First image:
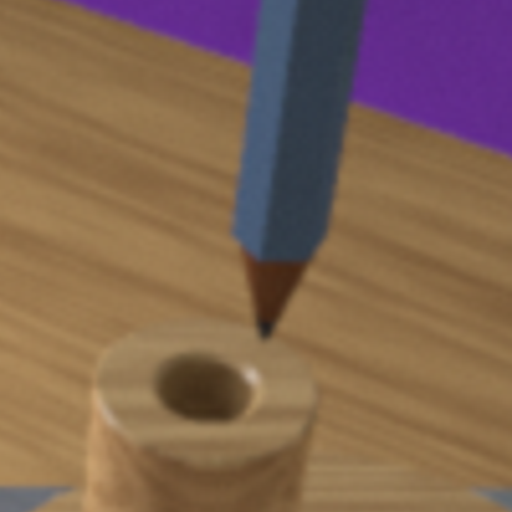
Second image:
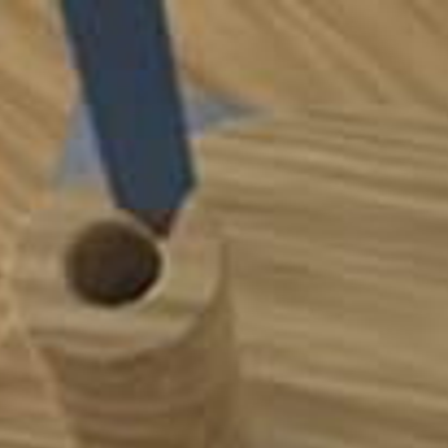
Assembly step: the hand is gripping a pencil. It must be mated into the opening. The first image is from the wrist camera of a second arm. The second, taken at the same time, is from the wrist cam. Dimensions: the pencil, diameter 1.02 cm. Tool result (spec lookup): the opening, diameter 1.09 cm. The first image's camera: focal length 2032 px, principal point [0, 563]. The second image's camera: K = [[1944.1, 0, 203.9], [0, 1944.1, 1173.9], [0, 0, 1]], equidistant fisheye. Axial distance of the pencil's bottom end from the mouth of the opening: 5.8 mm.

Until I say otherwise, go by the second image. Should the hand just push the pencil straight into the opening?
No. Shift the pencil 5.9 mm left and 1.4 mm away from the camera. Then slide it straight in.
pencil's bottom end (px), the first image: [264, 338]
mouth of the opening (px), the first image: [206, 386]
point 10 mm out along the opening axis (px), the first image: [215, 315]
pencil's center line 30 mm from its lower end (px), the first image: [299, 103]
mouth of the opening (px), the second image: [114, 263]
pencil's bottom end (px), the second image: [162, 238]
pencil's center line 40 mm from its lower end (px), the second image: [119, 46]
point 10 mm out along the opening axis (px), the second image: [103, 223]
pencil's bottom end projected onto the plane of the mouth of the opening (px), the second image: [167, 261]
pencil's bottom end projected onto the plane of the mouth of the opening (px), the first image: [258, 379]
